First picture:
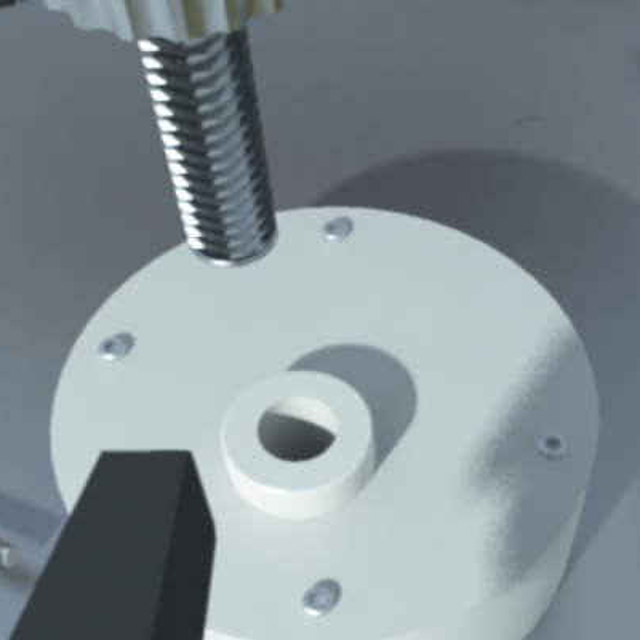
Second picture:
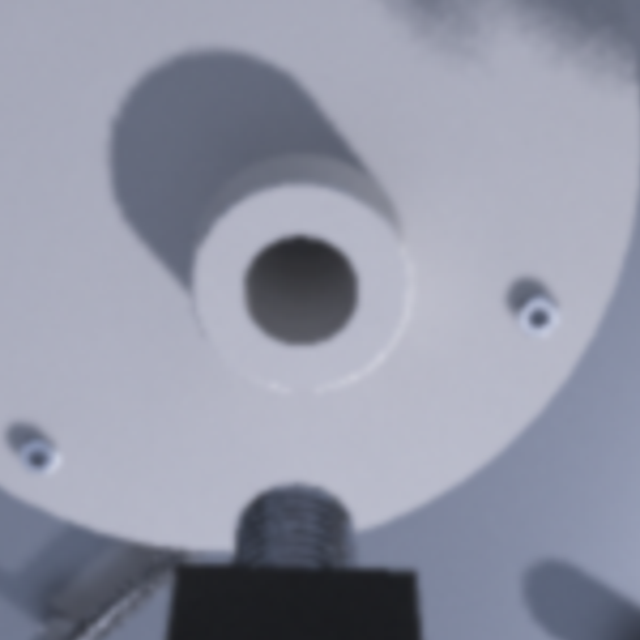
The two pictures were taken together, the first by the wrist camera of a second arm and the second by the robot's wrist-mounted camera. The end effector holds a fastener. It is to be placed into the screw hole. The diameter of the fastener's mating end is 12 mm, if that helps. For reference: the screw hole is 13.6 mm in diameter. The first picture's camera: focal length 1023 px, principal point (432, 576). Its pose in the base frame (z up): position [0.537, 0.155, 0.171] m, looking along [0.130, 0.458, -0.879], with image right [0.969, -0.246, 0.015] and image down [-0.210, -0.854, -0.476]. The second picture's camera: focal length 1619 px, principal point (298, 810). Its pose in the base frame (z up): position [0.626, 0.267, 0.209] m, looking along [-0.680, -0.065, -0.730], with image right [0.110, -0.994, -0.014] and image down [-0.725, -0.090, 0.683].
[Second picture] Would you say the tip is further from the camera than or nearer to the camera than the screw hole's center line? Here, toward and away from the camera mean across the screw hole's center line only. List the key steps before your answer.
The second picture: tip at (295, 532), screw hole at (300, 292)
The first picture: tip at (233, 236), screw hole at (297, 428)
Let g be the gap along the axis, d the offset away from the second picture's camera, and s the offset to the right in the second picture
s ≈ 0.1 mm
In the second picture it looks 22.4 mm out along the axis: 0.43 g + 0.9 d = 22.4
In the first picture it looks 25.6 mm out along the axis: 0.6 g - 0.11 d - 0.79 s = 25.6
Solving: g = 43.5 mm, d = 4.1 mm
So: Further
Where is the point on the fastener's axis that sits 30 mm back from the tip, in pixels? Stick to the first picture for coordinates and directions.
(188, 16)
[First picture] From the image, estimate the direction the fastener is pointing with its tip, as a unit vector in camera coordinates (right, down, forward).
[-0.02, 0.48, 0.88]
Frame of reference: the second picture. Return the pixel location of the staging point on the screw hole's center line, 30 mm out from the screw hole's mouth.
(296, 424)
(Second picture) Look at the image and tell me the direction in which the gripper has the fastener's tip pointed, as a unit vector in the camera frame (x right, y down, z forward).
[0.01, -0.68, 0.73]
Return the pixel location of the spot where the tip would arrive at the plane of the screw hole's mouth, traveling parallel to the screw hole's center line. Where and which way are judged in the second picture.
(300, 325)
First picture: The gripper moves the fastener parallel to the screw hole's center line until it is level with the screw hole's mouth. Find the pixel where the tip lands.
(273, 435)
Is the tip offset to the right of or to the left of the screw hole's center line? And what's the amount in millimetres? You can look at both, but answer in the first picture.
Left, 4.1 mm
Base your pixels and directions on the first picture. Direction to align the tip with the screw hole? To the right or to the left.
Right
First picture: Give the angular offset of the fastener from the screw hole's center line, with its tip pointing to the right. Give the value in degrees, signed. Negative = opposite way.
0
